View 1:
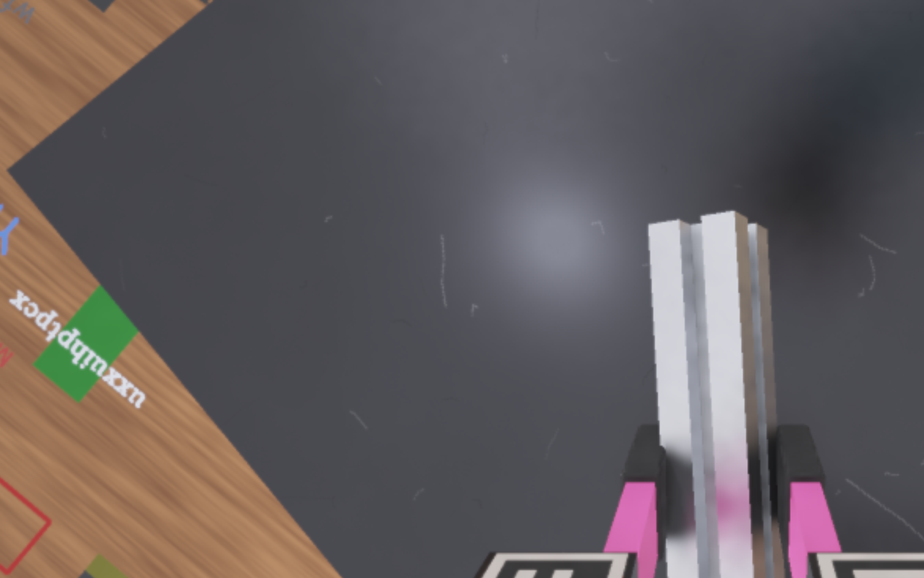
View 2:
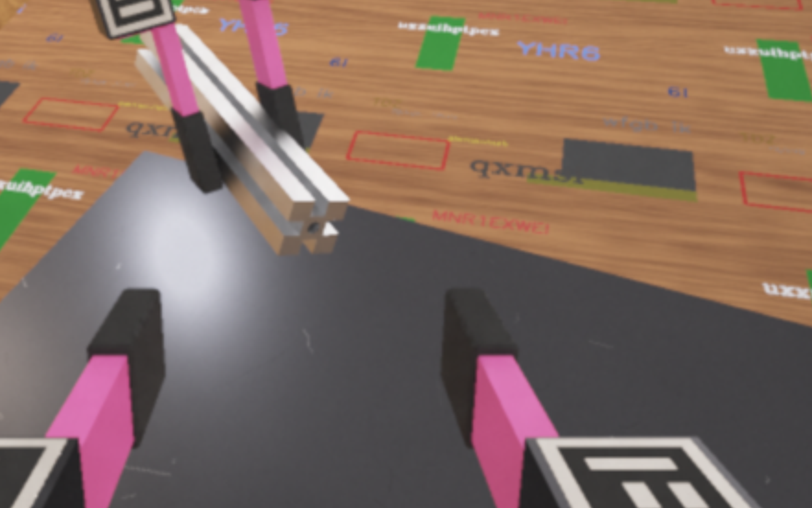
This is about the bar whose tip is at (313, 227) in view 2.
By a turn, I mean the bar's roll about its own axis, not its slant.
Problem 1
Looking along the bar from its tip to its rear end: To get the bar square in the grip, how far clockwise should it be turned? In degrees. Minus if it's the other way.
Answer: -23
